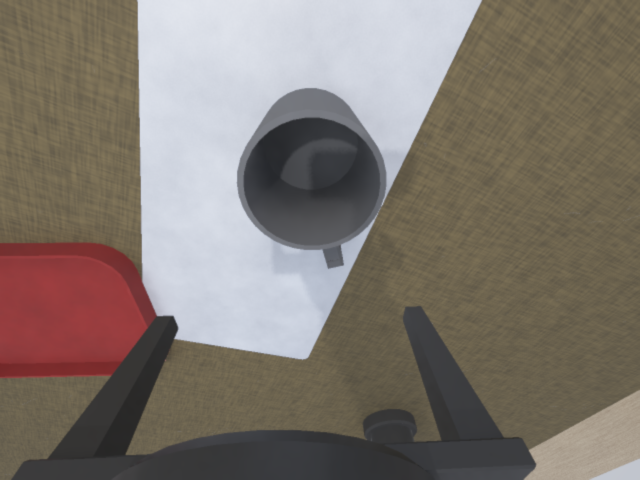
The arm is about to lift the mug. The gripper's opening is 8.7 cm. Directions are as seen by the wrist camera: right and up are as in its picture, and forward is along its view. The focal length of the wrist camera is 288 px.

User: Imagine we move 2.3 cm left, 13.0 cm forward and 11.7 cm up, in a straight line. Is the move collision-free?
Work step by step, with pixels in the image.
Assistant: Path of the gripper's tip: [290, 316] to [278, 134]
Height above the table: 16.3 cm to -1.0 cm
After 12.2 cm, the body of the gripper hits the mug at [244, 177].
Answer: No.
